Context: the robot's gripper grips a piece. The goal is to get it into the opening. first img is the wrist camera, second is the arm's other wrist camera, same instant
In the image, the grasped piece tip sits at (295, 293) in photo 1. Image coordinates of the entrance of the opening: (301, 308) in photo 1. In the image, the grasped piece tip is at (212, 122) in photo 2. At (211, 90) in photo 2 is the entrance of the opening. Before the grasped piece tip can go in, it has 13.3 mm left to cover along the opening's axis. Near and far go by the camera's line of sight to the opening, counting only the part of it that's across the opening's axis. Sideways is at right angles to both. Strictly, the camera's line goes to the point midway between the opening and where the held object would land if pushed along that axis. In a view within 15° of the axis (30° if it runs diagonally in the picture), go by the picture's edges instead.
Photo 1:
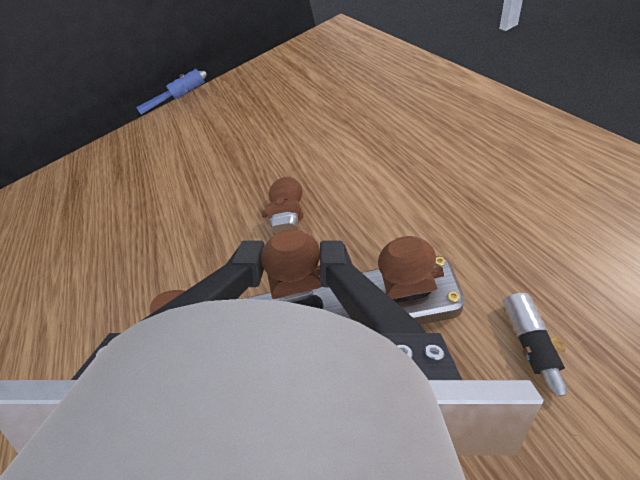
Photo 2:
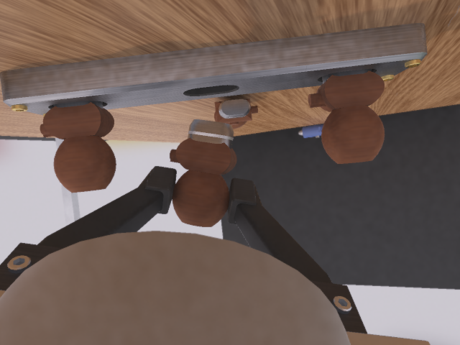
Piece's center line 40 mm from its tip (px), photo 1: (290, 248)
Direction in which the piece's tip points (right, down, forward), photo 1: [0.00, 0.61, 0.80]
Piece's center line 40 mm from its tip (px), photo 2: (198, 211)
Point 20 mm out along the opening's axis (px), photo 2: (216, 136)
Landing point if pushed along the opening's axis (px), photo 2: (209, 92)
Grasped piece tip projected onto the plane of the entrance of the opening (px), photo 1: (303, 303)
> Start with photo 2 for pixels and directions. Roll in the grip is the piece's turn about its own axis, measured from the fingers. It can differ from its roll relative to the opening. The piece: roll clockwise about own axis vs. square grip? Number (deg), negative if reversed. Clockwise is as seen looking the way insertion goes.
-15
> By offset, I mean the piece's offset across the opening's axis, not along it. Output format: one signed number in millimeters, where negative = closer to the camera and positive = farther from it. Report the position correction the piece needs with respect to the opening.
-2.9
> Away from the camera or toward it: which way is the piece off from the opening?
away
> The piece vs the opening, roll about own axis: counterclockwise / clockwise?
Counterclockwise
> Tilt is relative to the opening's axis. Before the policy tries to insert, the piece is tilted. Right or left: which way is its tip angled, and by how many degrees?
Right, 15 degrees
